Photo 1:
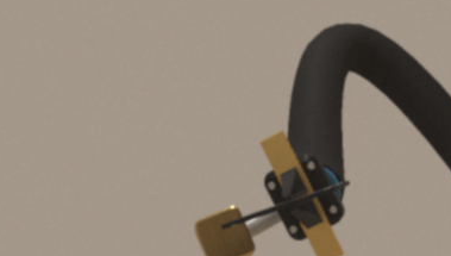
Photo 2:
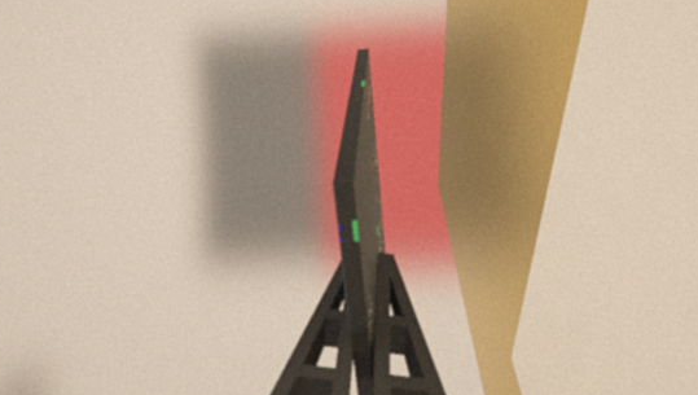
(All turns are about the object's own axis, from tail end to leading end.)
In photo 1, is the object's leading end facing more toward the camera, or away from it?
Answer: Toward
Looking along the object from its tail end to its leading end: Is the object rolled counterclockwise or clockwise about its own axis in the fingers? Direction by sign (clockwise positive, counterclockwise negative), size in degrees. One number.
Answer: -7
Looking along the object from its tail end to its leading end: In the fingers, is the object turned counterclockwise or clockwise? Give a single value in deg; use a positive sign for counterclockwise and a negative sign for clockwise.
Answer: 7
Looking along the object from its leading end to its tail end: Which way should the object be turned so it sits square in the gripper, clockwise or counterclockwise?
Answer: Counterclockwise
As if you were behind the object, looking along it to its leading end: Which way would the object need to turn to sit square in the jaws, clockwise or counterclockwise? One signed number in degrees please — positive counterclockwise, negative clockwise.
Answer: -7
